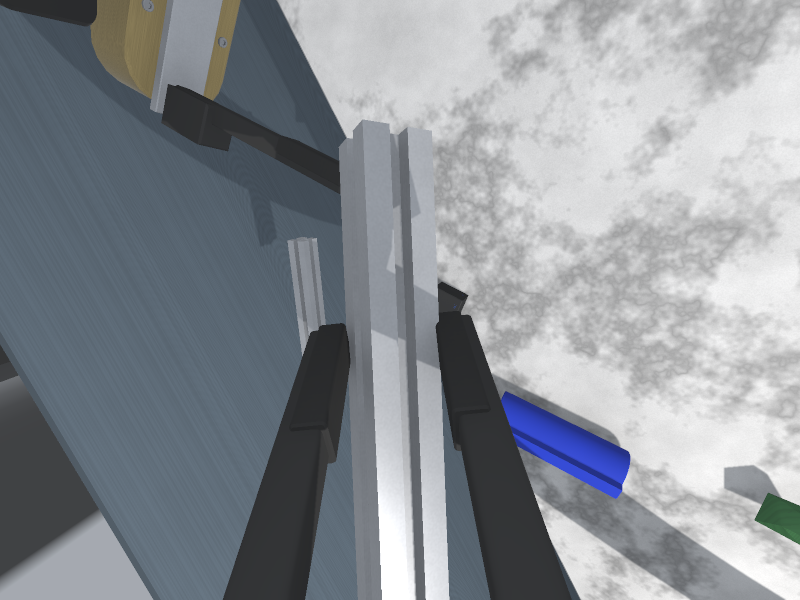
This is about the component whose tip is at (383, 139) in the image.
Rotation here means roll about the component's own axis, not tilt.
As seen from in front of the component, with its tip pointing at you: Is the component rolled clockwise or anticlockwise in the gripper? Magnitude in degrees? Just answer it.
Anticlockwise, 28°
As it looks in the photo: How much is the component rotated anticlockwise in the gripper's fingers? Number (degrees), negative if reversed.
-28
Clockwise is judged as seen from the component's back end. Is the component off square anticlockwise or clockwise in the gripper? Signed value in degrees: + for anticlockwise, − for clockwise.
-28
